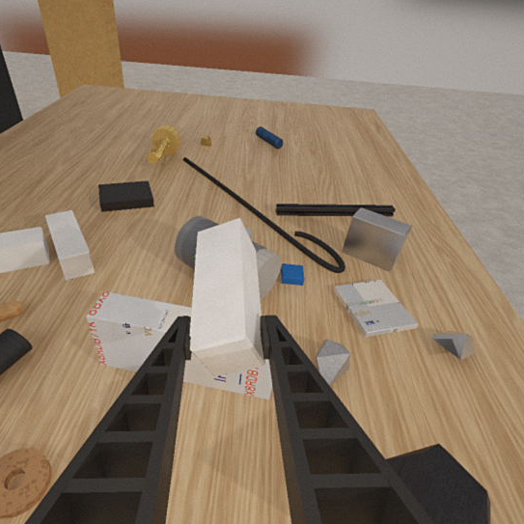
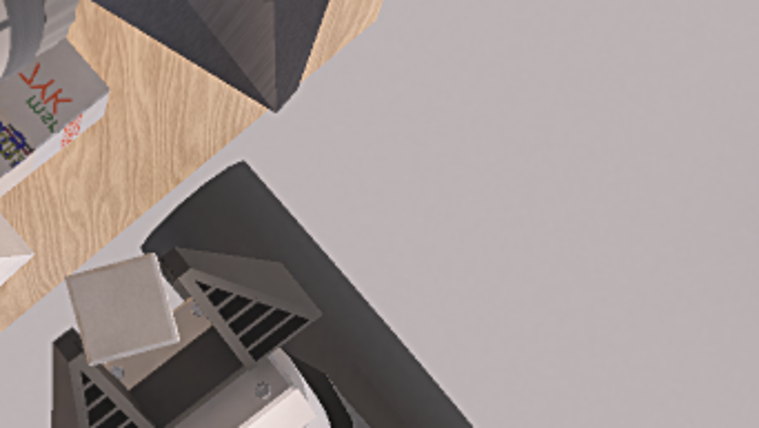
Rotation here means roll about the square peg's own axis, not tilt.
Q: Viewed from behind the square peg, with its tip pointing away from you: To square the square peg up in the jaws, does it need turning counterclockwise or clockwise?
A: clockwise
